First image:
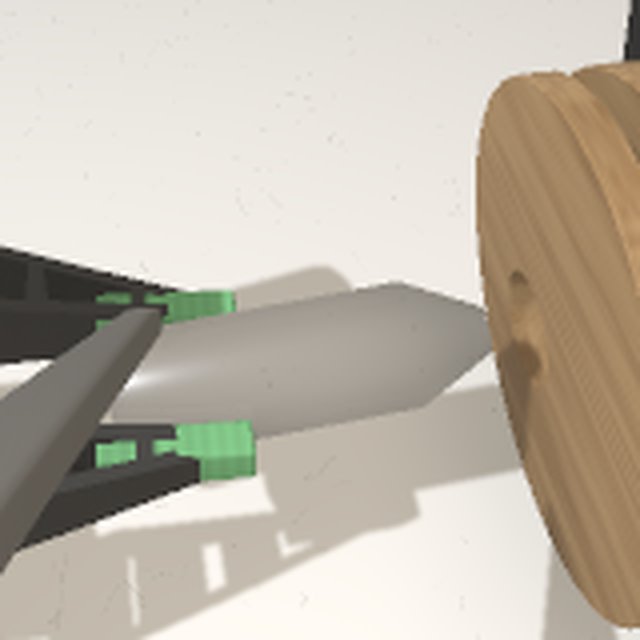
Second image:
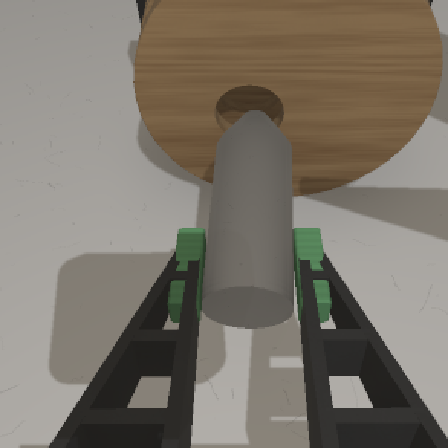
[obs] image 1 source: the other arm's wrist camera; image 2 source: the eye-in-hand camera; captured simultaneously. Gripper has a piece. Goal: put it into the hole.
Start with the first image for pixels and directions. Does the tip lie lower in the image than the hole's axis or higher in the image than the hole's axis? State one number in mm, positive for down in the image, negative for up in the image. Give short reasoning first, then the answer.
Tip at [485, 329], hole at [527, 330]
Gap along the axis ≈ 9.6 mm
Pushed straight in, it lands at [532, 320]
Its miss has a component of 8.8 px up in the image
Scale that way ≈ 4.96 px/mm
Offset = 8.8 / 4.96 = 1.8 mm
Answer: -1.8
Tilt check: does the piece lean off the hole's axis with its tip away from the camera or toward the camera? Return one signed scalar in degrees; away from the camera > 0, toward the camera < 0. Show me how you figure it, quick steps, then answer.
If it were straight, the piece would be seen about 79° from end-on
It's seen about 82° from end-on
Its back end leans 82 - 79 = 3° away from the camera, so its tip points toward the camera
Answer: -3
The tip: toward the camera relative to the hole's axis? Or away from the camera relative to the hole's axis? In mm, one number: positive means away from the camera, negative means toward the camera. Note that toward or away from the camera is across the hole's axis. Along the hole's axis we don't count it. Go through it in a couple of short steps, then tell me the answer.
The first image: tip at [485, 329], hole at [527, 330]
The second image: tip at [255, 120], hole at [249, 114]
Let g be the gap along the axis, d the offset away from the first image's camera, and s the offset downward in the first image
s ≈ -1.8 mm
In the first image it looks 8.0 mm out along the axis: 0.97 g + 0.24 d = 8.0
In the second image it looks 2.0 mm across the axis (right is positive): -0.63 d + 0.78 s = 2.0
Solving: g = 9.6 mm, d = -5.4 mm
Answer: -5.4
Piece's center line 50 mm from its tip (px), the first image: [234, 377]
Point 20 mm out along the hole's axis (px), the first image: [432, 349]
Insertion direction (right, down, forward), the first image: [0.96, -0.18, 0.23]
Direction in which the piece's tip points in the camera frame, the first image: [0.97, -0.18, 0.17]
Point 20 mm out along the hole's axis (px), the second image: [249, 152]
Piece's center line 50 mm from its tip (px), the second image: [250, 239]
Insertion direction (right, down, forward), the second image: [0.00, -0.82, 0.58]
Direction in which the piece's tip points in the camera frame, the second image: [0.04, -0.84, 0.54]
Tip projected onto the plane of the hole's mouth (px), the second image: [255, 102]
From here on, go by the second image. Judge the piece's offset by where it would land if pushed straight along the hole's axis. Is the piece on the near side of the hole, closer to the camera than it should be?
Yes
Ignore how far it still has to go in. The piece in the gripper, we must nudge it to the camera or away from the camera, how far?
Away from the camera, 5.4 mm.
